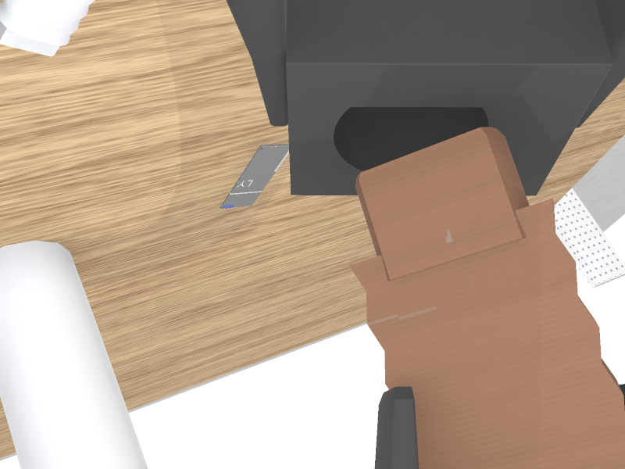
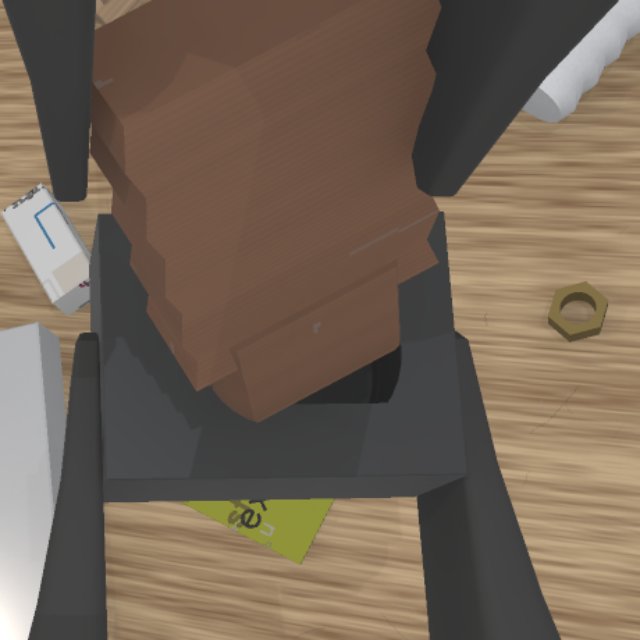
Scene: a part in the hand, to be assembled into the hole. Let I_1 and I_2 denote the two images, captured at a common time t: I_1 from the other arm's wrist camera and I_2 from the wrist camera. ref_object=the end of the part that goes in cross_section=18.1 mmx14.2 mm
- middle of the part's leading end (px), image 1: (426, 157)
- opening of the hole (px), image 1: (409, 135)
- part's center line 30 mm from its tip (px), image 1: (510, 408)
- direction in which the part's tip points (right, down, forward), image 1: [-0.28, -0.95, 0.15]
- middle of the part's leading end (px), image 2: (299, 348)
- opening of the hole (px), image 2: (306, 349)
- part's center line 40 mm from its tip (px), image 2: (241, 15)
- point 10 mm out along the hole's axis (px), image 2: (332, 319)
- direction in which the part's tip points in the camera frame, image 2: [0.25, 0.49, 0.84]
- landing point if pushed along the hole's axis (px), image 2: (290, 358)
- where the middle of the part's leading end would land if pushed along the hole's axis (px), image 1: (424, 131)
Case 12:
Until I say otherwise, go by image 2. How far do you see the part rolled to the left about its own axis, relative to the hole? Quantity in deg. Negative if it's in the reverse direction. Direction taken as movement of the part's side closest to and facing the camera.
-25
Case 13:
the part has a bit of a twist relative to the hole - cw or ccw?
ccw
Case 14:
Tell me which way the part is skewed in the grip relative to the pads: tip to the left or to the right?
right
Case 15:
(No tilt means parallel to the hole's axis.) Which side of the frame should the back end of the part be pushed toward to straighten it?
Right
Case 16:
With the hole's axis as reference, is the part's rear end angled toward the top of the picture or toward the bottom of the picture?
up
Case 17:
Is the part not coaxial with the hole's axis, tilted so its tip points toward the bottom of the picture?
yes
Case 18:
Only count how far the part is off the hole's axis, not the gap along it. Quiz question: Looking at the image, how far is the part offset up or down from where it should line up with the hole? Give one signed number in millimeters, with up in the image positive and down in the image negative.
-0.9 mm
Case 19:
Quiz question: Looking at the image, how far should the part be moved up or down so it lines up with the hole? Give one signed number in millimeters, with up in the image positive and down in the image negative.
+0.9 mm
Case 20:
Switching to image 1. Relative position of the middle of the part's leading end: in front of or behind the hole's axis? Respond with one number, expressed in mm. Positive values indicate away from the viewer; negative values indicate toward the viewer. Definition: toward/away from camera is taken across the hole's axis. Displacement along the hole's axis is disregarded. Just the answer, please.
-0.6
